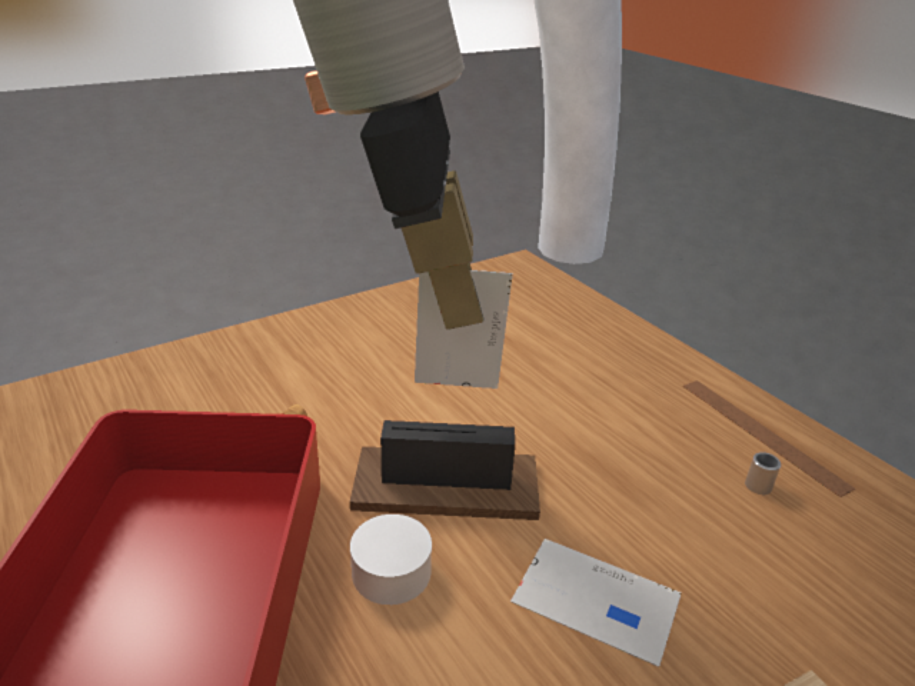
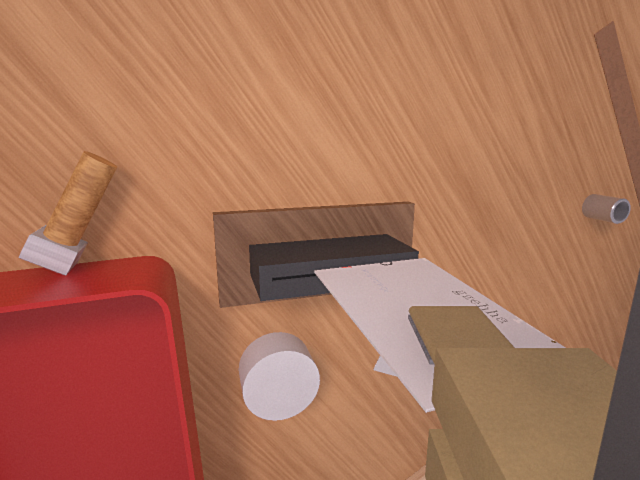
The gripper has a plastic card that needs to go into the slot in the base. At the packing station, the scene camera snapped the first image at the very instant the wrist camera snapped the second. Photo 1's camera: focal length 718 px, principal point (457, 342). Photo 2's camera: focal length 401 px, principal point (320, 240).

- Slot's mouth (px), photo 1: (434, 430)
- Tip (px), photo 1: (456, 385)
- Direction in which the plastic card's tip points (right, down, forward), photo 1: [-0.07, 0.81, 0.58]
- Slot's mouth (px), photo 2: (326, 274)
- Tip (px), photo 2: (371, 264)
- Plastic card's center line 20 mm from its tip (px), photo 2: (393, 282)
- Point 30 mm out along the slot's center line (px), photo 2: (346, 296)
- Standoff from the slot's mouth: 27 mm
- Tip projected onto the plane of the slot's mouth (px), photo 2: (350, 248)
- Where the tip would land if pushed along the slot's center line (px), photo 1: (454, 418)

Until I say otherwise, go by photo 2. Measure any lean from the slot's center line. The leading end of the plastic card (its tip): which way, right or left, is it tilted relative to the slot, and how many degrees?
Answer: Left, 2°

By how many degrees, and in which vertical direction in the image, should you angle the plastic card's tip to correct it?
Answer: 4° down

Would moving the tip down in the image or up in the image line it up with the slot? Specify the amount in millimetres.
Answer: 13 mm down

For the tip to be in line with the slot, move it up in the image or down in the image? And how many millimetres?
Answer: 13 mm down

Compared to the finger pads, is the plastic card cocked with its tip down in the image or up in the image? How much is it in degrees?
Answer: 4° up

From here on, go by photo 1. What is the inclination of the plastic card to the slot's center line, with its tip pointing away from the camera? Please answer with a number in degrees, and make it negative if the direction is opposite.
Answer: +4

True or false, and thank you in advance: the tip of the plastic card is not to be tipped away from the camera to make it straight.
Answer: True
